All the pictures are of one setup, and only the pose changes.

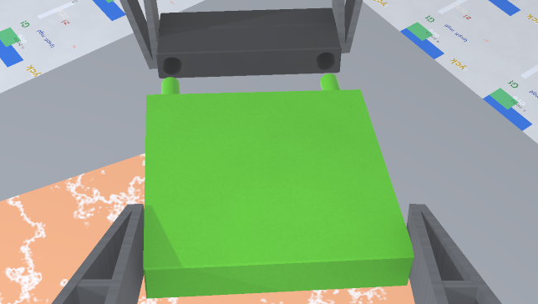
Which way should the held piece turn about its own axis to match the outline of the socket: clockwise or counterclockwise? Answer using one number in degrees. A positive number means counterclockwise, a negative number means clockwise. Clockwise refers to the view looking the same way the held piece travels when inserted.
3
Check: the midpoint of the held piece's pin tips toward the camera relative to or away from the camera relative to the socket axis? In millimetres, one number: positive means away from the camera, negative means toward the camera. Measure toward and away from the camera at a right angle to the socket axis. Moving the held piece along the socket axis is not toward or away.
-0.1
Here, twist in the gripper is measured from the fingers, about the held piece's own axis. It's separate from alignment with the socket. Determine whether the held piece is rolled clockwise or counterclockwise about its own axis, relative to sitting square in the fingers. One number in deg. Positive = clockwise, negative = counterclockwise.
3
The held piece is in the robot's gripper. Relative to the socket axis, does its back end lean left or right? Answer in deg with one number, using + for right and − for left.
3

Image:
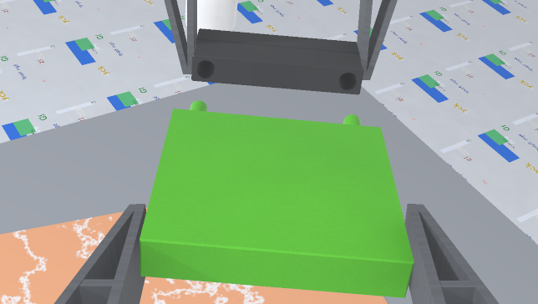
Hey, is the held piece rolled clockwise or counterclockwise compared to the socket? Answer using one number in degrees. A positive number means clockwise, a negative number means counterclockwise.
0
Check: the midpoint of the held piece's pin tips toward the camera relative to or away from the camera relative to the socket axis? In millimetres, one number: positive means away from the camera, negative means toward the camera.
3.1
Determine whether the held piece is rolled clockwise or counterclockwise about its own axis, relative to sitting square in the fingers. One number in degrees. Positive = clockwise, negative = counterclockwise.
6
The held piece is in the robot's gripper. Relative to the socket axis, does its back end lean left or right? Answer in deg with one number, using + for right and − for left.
0

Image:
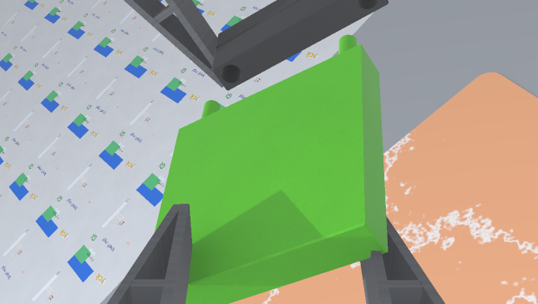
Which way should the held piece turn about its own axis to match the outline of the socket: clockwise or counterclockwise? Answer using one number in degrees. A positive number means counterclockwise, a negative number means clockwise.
0
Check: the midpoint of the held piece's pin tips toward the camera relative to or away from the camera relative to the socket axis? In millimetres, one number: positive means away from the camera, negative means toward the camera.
7.6
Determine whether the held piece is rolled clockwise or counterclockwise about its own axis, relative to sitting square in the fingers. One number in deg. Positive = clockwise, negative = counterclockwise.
-32
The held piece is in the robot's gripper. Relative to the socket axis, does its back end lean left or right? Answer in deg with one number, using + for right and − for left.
-2

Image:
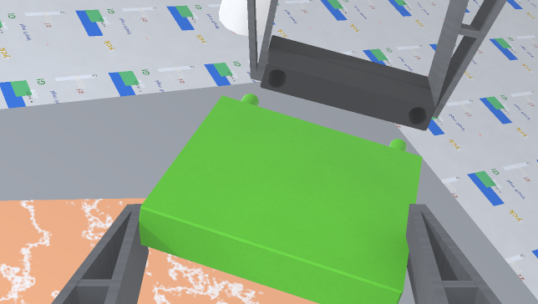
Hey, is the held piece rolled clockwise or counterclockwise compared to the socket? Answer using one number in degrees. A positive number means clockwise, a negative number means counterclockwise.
-2
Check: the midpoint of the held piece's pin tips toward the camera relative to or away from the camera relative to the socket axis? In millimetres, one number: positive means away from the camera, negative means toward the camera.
1.2
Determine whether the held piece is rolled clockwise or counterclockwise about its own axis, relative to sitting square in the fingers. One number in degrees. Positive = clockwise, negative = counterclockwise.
13
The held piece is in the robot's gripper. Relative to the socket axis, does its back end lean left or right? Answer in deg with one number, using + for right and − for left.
-9

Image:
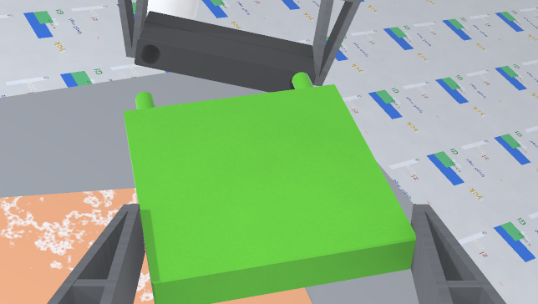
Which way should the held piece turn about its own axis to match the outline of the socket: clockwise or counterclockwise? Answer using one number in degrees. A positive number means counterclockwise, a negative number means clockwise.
-13
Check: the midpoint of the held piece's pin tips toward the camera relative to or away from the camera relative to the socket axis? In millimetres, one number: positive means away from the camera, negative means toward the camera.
-0.1
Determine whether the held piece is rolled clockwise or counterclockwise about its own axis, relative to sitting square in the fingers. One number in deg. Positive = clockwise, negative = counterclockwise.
1
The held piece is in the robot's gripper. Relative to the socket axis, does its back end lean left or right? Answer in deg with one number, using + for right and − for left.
15

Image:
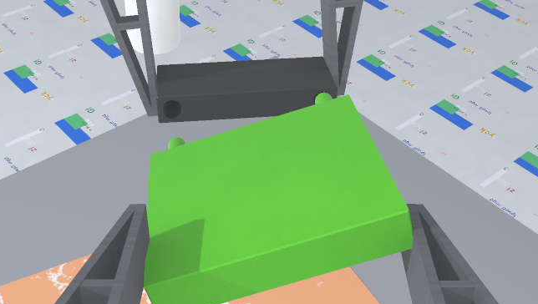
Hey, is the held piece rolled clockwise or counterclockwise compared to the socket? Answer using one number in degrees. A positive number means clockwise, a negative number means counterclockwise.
-15
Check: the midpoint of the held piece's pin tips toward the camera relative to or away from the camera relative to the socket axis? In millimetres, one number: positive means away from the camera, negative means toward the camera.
3.0
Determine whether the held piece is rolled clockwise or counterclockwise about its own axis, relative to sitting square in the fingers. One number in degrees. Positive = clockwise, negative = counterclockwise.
-15

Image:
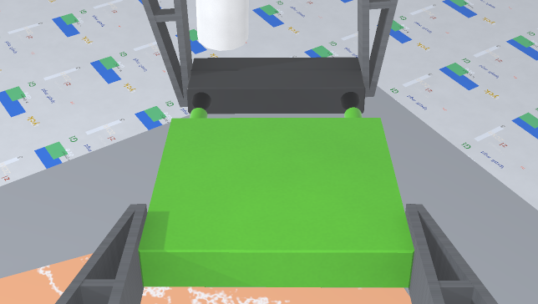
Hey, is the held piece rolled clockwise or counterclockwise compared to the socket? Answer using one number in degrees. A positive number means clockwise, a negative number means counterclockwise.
0
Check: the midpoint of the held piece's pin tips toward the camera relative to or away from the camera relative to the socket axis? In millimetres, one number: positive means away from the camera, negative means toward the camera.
0.0
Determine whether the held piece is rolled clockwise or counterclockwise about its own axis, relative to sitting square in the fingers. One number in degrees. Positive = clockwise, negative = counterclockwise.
0
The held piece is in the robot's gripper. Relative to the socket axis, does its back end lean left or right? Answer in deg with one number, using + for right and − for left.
0
